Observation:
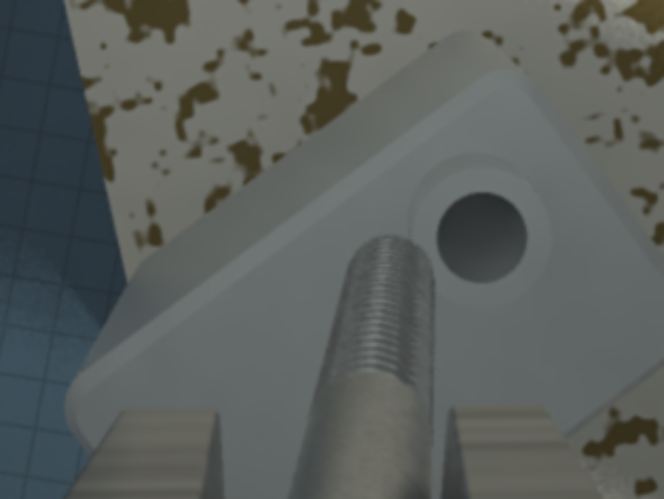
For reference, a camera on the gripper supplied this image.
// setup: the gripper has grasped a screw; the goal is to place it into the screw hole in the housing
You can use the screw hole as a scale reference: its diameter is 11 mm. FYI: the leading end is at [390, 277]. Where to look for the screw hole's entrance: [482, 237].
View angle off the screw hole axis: 20°
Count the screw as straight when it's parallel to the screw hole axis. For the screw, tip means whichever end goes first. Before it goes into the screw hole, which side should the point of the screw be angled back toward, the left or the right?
It should be angled back toward the left.
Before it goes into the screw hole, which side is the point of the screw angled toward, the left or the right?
It's angled toward the right.
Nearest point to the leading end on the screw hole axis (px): [492, 261]
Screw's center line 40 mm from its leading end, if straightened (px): [419, 478]
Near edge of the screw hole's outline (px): [469, 194]
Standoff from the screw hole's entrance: 8 mm
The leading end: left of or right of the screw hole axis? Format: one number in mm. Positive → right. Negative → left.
-11
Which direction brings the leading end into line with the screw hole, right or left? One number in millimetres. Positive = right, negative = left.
11
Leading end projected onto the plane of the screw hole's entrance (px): [387, 252]
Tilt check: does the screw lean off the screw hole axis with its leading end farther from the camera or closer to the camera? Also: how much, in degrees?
Farther, 2°
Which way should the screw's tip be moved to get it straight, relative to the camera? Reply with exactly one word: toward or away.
toward
